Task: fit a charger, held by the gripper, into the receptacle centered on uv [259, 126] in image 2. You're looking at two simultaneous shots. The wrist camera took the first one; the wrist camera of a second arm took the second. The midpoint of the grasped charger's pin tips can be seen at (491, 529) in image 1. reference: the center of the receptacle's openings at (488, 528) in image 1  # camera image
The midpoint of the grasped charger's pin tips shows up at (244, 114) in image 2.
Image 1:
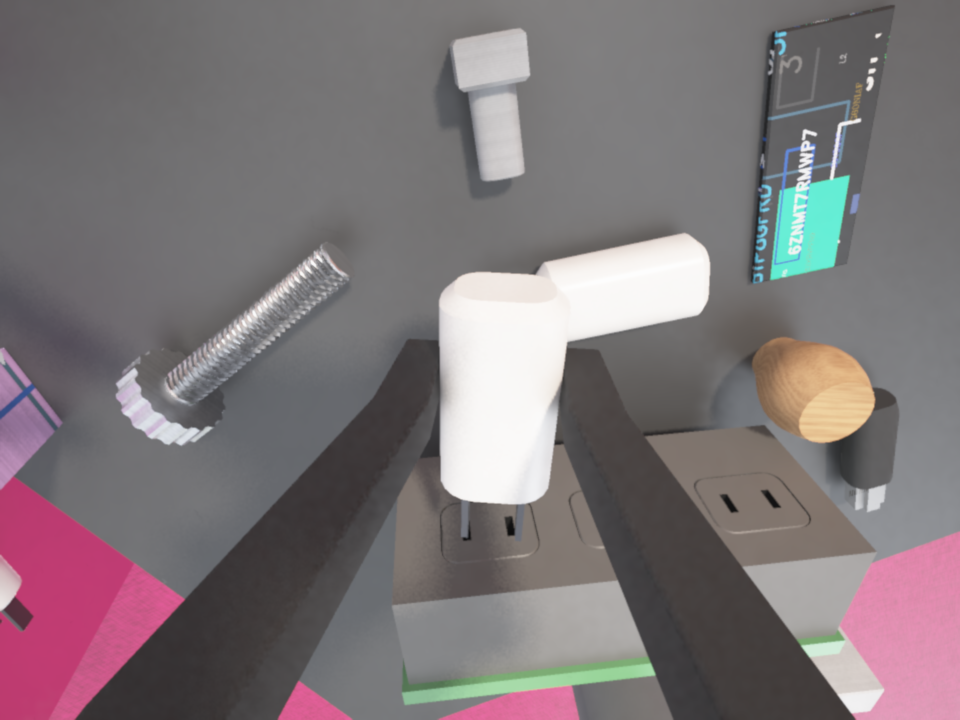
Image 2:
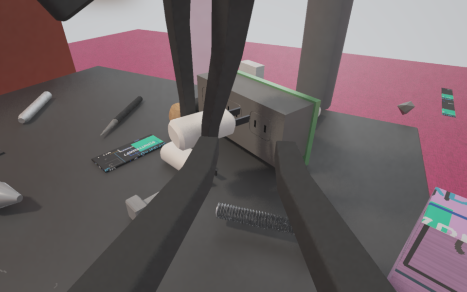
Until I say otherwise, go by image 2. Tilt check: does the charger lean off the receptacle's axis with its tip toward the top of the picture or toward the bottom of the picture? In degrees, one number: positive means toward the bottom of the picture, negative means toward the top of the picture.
+2
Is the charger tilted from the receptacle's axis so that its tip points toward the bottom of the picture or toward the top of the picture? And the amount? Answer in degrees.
2° down
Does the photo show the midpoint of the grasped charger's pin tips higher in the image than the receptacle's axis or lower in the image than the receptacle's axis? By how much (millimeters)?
14.2 mm higher
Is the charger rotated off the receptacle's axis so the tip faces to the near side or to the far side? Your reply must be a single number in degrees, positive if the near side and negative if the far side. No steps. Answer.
+4
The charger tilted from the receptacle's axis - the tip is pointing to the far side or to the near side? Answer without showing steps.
Near side
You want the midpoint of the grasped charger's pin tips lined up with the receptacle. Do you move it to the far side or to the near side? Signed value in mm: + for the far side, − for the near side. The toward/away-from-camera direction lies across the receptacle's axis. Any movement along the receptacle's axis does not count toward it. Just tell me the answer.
+10.3
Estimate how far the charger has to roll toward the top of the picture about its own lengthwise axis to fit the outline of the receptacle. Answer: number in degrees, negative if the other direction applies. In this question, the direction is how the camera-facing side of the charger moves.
+9
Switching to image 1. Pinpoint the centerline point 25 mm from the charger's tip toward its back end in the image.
(496, 449)
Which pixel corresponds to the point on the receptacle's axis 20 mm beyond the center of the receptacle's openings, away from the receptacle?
(485, 477)
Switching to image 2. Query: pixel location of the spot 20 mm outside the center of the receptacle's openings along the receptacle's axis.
(243, 133)
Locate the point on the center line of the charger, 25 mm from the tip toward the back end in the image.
(218, 122)
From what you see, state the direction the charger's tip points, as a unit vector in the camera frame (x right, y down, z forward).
[0.82, -0.30, 0.49]
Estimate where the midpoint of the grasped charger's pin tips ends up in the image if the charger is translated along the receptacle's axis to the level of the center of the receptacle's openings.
(261, 108)
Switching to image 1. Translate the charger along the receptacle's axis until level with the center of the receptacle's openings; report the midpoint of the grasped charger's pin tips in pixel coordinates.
(494, 581)
